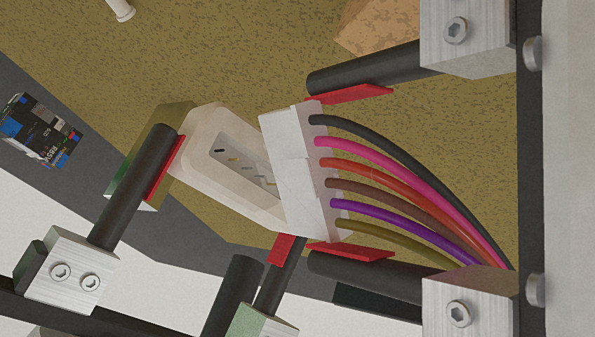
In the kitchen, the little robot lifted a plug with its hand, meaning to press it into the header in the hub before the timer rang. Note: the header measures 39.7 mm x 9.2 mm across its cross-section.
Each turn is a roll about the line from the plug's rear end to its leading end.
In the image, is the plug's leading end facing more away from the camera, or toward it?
away
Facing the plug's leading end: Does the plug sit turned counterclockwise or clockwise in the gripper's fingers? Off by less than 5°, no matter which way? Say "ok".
clockwise
